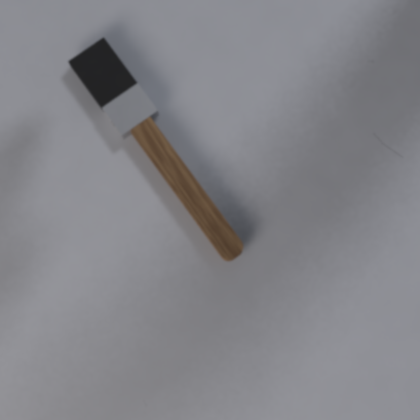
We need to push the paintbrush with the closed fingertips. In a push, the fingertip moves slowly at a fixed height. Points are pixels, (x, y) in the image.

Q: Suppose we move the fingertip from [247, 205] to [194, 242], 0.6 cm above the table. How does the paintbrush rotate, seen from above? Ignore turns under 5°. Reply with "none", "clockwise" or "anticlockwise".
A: clockwise
